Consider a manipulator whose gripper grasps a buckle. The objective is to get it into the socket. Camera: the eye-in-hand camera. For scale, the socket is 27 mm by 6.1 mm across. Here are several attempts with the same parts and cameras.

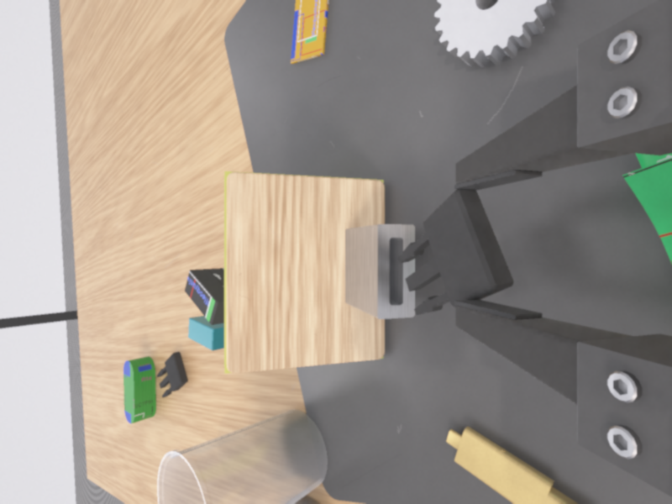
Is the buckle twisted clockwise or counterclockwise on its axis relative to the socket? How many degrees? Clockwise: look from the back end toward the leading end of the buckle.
8° counterclockwise

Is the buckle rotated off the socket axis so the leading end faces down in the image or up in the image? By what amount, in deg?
21° down

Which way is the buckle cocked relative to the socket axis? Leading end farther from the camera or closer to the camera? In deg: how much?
6° farther

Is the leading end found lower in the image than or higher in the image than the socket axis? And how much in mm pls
4 mm lower

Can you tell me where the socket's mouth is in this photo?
(396, 271)

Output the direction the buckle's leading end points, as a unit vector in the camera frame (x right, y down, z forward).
[-0.24, 0.37, 0.89]

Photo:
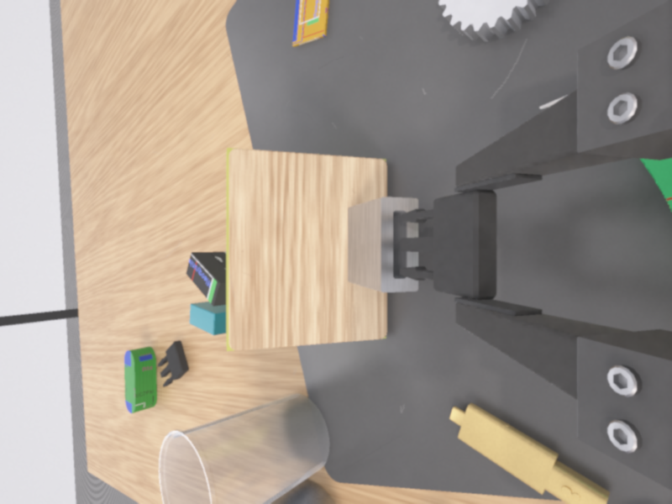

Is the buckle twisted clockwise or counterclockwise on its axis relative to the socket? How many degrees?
0°

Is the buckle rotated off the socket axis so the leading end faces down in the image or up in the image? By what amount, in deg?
0°

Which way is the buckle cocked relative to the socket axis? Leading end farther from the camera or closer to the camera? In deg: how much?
0°

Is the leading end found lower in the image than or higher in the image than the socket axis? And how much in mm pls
0 mm

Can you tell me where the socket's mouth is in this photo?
(399, 244)

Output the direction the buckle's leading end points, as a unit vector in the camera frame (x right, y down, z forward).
[-0.30, 0.00, 0.96]

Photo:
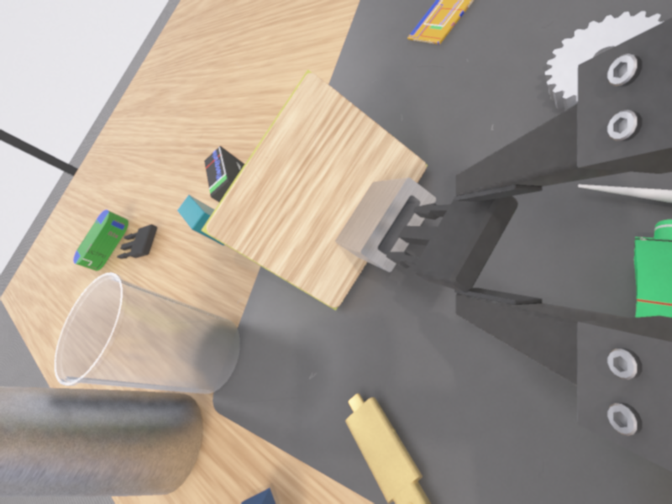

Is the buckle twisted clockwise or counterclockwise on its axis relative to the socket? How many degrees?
0°

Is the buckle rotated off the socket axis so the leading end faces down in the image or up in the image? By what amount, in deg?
3° down

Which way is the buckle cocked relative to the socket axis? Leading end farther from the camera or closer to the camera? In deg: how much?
1° closer

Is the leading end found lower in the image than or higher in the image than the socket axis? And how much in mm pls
3 mm lower

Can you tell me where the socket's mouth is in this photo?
(399, 225)

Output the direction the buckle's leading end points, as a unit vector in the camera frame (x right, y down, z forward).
[-0.30, -0.06, 0.95]

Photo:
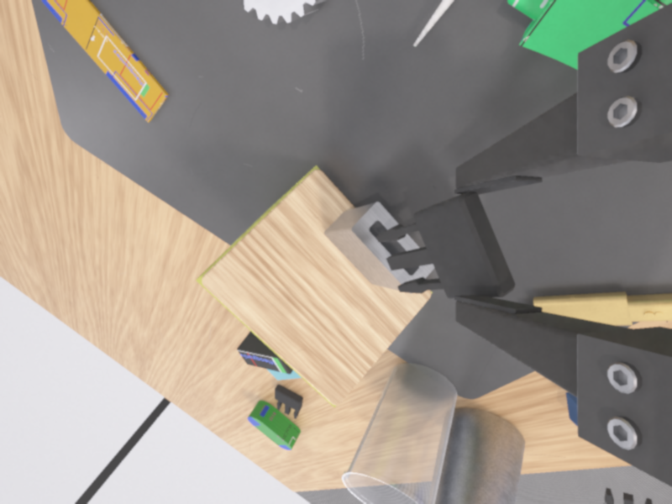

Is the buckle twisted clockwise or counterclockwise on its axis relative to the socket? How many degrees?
22° clockwise

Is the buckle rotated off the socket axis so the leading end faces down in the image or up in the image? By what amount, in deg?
9° down

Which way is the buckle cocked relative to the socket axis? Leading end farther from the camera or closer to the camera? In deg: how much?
8° closer

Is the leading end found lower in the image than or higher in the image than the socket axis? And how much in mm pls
5 mm lower

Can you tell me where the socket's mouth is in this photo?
(394, 248)

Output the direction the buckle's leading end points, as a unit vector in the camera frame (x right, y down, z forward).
[-0.43, 0.15, 0.89]

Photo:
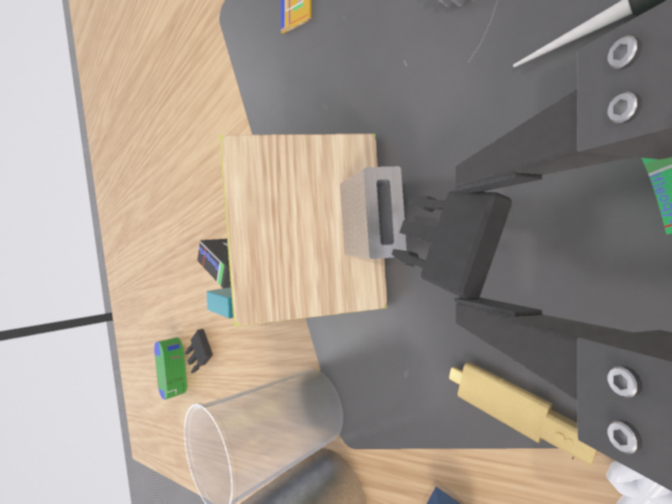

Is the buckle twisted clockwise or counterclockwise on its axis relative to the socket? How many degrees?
20° clockwise

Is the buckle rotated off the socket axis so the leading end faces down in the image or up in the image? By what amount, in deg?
9° up

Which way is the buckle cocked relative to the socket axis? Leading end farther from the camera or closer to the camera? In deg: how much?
2° closer

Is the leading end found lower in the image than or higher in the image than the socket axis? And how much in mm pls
7 mm lower

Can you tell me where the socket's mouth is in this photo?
(385, 212)

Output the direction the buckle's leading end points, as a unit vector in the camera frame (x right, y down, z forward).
[-0.29, -0.15, 0.94]

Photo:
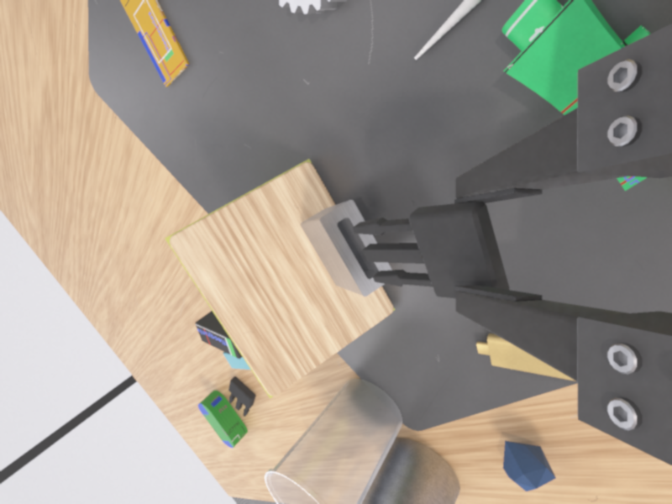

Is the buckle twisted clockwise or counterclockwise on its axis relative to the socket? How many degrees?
1° clockwise

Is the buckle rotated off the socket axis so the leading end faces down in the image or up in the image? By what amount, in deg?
2° down

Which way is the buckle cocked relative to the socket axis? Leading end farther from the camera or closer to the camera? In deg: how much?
25° closer

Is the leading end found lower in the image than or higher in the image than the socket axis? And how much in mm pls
1 mm lower

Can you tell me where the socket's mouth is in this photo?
(358, 248)

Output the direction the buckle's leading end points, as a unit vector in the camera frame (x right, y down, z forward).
[-0.67, 0.01, 0.74]

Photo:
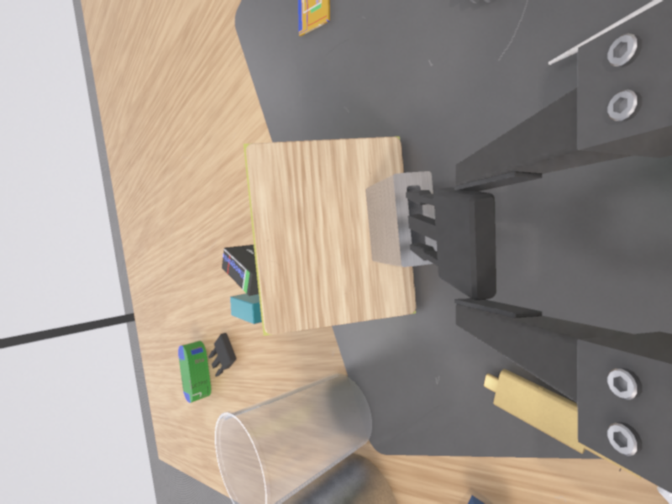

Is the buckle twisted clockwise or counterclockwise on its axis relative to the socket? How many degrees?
4° counterclockwise

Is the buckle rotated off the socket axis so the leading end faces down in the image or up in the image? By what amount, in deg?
12° up

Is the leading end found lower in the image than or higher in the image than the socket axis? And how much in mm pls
1 mm lower

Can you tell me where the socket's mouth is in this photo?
(416, 218)

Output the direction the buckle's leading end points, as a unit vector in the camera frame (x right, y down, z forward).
[-0.22, -0.22, 0.95]

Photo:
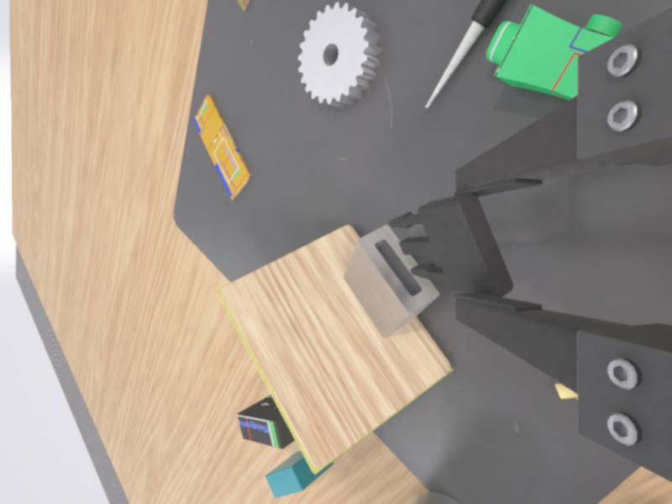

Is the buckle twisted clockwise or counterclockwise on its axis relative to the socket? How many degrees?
1° clockwise

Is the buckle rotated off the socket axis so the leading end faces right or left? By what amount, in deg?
10° left

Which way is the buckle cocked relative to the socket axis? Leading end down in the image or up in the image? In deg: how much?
26° up

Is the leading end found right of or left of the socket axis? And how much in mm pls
1 mm left

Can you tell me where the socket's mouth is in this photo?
(397, 266)

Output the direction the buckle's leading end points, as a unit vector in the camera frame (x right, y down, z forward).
[-0.30, 0.00, 0.96]
